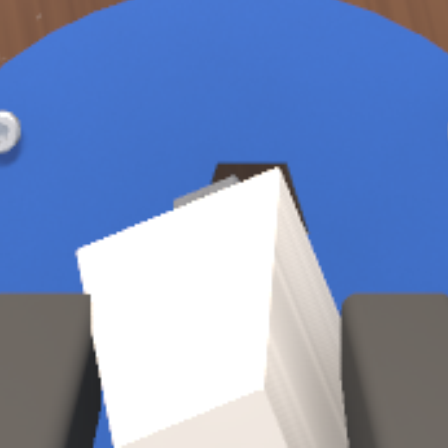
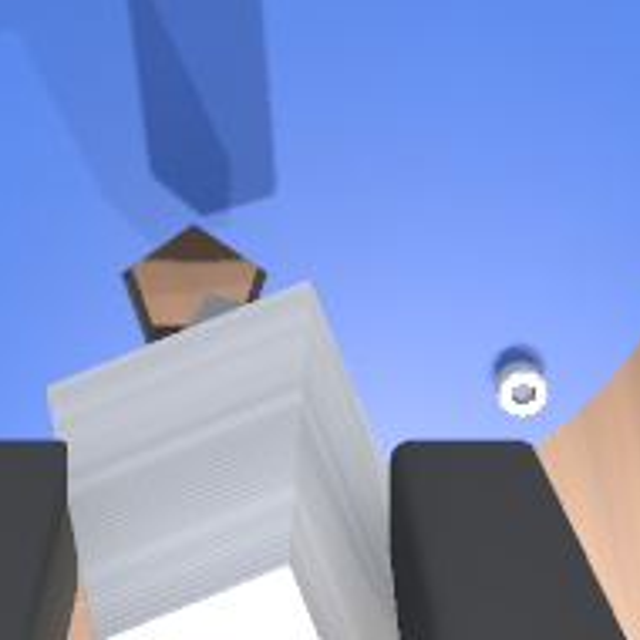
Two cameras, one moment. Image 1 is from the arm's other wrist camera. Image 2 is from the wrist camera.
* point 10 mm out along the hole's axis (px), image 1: [253, 232]
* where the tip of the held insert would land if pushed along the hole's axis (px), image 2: [233, 301]

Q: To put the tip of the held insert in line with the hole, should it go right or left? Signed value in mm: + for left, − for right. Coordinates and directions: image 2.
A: 5
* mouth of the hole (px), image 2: [194, 294]

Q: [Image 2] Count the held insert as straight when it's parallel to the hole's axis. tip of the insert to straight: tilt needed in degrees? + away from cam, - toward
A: -9°

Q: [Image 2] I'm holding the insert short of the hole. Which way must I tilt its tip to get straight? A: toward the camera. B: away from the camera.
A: A
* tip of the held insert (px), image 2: [234, 355]
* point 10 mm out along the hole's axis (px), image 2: [192, 345]

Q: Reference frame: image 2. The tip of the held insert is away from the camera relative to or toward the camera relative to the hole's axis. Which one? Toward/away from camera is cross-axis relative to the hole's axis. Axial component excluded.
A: away

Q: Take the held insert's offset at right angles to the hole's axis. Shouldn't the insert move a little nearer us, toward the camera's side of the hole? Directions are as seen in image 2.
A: Yes
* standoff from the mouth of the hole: 10 mm
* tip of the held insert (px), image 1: [221, 226]

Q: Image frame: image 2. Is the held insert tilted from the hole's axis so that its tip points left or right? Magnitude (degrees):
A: 1° right
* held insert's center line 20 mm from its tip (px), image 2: [233, 454]
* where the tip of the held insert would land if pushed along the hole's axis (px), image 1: [222, 206]
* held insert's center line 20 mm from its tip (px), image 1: [221, 302]

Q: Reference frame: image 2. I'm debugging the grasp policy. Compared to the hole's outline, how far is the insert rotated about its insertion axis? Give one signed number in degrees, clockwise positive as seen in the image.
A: -22°
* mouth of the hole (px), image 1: [252, 213]

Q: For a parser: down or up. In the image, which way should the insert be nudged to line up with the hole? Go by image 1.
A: down

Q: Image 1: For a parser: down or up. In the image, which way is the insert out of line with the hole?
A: up

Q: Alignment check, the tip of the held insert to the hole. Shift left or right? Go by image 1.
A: right

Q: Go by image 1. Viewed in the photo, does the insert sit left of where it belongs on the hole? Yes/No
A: Yes
